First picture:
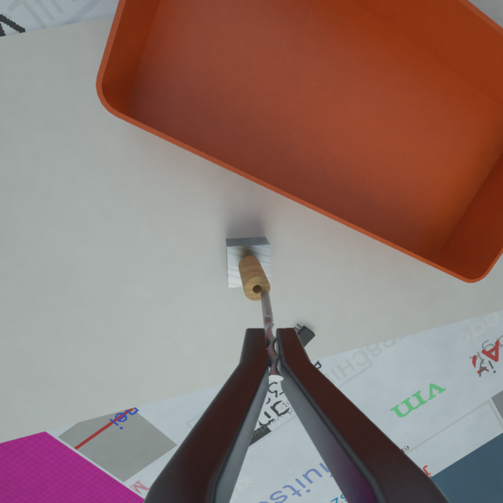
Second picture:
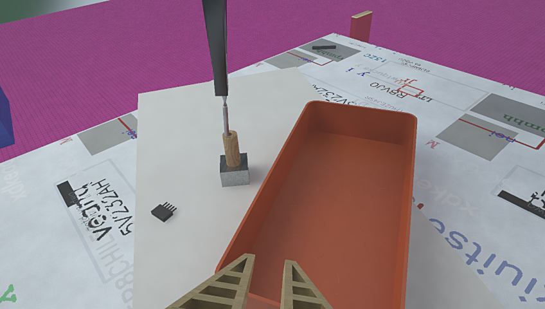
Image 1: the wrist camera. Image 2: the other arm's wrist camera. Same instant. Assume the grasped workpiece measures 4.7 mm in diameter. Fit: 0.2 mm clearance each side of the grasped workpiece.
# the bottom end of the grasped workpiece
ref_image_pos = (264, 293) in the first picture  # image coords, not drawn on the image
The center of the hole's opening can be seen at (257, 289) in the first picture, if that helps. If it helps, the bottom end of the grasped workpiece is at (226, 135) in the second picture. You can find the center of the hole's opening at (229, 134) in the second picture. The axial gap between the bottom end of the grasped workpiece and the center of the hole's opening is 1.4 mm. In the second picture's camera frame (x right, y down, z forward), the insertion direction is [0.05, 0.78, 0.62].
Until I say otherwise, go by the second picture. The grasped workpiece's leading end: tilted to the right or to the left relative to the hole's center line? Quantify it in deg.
left, 4°
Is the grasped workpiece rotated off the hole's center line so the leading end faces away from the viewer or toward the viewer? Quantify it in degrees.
toward, 7°
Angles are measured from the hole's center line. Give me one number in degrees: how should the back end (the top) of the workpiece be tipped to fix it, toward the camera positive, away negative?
+7°
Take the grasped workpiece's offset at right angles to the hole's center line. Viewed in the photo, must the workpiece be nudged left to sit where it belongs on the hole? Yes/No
No
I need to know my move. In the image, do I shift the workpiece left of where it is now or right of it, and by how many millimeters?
Right of it, 3 mm
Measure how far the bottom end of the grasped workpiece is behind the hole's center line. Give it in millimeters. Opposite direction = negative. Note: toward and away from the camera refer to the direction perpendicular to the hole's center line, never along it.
-4
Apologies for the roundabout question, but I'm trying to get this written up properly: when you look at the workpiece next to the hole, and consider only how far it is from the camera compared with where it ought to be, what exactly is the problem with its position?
It's too close to the camera
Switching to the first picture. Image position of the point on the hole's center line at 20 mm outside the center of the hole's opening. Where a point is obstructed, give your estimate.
(263, 306)
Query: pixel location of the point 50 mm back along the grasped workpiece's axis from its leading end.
(271, 343)
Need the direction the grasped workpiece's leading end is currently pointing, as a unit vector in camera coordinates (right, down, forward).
[-0.01, -0.24, 0.97]
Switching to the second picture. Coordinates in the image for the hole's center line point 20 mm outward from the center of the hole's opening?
(227, 117)
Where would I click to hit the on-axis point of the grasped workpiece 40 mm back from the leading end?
(224, 97)
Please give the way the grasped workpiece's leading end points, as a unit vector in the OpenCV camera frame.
[0.00, 0.85, 0.52]
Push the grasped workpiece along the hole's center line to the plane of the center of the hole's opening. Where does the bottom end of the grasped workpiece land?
(227, 136)
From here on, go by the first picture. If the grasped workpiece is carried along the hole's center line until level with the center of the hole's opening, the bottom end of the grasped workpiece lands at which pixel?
(264, 292)
